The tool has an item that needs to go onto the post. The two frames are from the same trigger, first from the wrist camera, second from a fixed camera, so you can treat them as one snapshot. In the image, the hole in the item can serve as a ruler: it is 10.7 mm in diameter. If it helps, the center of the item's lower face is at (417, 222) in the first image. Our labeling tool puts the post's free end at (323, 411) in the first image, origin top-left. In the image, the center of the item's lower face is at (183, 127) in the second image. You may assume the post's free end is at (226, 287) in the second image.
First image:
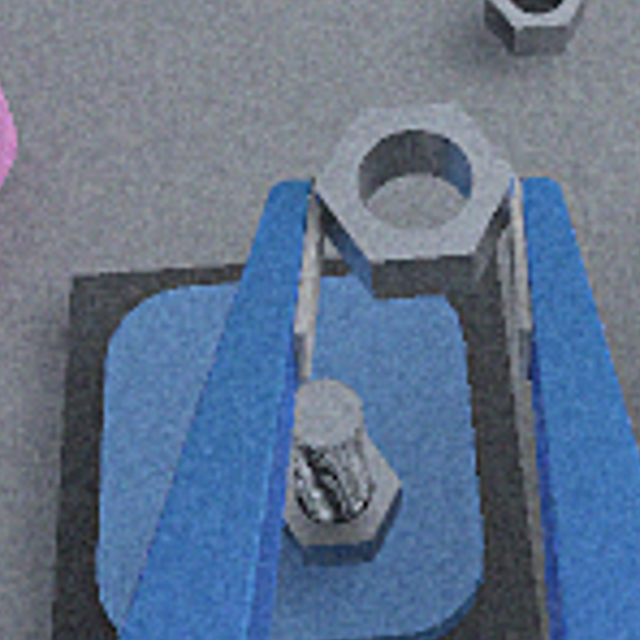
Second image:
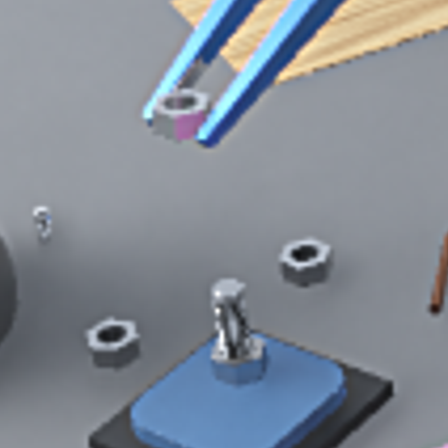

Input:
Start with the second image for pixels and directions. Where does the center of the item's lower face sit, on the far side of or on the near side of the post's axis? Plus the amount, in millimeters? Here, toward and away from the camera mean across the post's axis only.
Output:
far side, 12.4 mm
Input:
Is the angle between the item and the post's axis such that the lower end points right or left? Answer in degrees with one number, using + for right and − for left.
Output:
-4
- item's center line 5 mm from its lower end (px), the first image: (415, 198)
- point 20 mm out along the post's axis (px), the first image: (312, 336)
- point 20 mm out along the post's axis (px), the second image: (217, 233)
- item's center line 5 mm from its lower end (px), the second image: (181, 112)
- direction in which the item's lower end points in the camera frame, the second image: [0.06, 0.82, 0.57]
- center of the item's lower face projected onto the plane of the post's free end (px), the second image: (209, 268)
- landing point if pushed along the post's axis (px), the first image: (422, 444)
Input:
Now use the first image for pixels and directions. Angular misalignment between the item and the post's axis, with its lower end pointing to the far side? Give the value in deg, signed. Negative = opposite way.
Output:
+4
